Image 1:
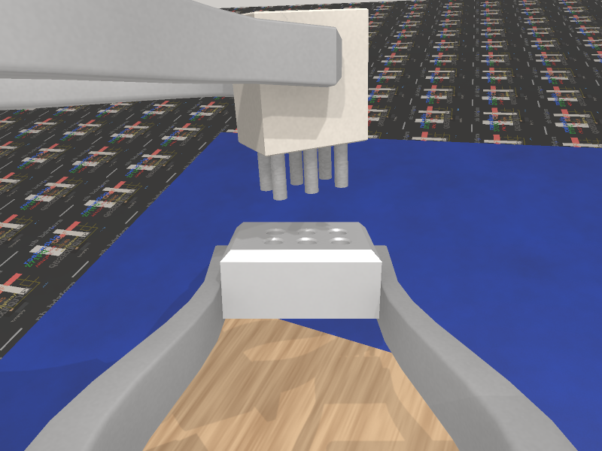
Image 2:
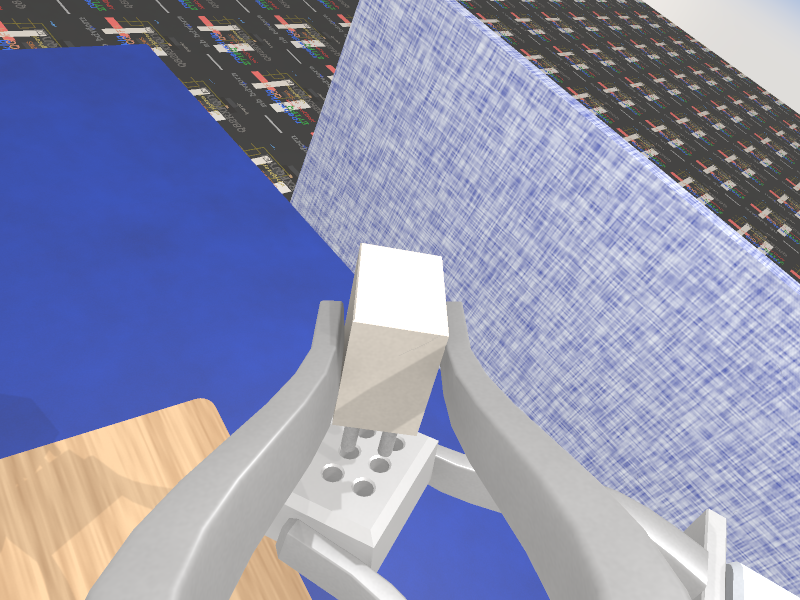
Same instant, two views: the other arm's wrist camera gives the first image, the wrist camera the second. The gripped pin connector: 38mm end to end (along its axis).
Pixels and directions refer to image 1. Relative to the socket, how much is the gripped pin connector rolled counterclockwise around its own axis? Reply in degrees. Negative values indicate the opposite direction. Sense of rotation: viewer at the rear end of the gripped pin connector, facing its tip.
26

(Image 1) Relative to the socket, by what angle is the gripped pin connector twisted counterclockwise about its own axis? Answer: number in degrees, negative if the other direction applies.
26

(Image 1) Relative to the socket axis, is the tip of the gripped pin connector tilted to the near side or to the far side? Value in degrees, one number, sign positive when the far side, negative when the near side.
6

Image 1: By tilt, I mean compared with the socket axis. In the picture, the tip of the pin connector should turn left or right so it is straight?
left

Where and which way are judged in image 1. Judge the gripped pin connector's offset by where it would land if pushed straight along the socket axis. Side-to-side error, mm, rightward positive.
-0.7 mm

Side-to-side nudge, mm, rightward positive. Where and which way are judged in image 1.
0.7 mm
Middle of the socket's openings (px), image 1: (306, 236)
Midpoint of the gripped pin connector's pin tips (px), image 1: (304, 187)
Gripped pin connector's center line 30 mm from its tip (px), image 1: (297, 55)
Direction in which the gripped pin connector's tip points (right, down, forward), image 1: [0.05, 0.93, 0.38]
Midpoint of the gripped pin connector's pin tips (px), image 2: (368, 420)
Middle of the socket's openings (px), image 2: (364, 457)
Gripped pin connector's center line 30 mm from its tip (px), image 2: (393, 319)
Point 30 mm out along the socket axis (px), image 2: (376, 356)
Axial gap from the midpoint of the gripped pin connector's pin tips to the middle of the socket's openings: 12.3 mm
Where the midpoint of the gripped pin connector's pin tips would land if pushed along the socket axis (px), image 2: (363, 459)
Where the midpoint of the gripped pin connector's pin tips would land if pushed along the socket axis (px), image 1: (304, 236)

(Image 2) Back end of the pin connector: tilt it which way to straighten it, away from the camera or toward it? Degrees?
Away from the camera, 5°

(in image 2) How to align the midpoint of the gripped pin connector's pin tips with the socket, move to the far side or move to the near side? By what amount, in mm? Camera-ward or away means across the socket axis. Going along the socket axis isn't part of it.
Far side, 0.6 mm

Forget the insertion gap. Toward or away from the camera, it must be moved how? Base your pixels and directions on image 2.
Away from the camera
